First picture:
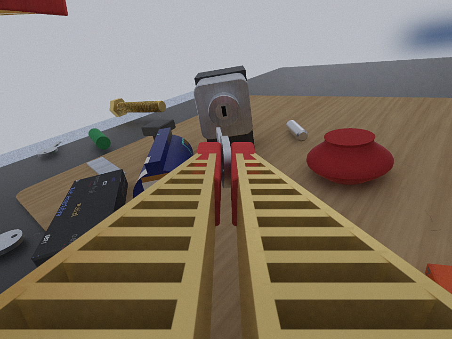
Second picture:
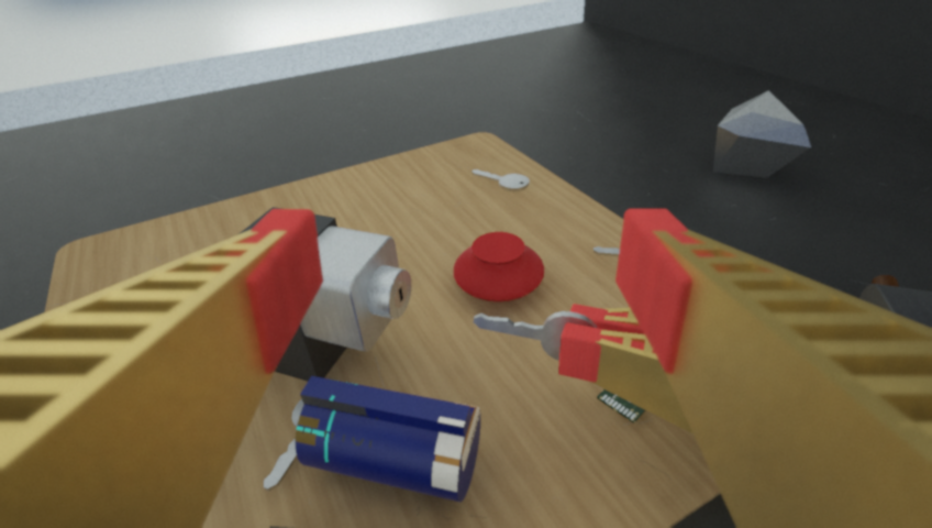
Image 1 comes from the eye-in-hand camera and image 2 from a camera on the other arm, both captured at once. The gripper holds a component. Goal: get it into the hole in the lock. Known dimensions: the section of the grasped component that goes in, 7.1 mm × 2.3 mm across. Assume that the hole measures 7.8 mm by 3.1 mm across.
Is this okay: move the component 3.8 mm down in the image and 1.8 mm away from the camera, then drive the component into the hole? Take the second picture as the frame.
Not yet. That move goes the wrong way. Swing the component's rear end 7° toward the camera, pivoting on its leading end. Roll it 9° counterclockwise, as seen from its rear end. Shift the component 3.8 mm up in the image and 1.8 mm away from the camera. Then slide it straight in.
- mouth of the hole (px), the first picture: [224, 111]
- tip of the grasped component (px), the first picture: [217, 130]
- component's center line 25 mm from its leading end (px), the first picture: [221, 147]
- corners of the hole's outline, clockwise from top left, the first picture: [221, 106], [225, 105], [226, 116], [222, 116]
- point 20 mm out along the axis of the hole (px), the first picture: [224, 118]
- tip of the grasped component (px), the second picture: [474, 319]
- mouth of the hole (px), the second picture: [400, 294]
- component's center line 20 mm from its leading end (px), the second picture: [518, 327]
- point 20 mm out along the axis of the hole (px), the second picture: [440, 302]
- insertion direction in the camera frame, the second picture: [-0.94, -0.17, 0.31]
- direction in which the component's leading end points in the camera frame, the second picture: [-0.97, -0.17, 0.19]
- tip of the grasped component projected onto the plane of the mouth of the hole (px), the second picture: [397, 302]
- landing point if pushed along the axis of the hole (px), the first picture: [219, 114]
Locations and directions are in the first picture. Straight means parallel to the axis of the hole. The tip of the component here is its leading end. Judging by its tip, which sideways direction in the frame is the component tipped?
Left
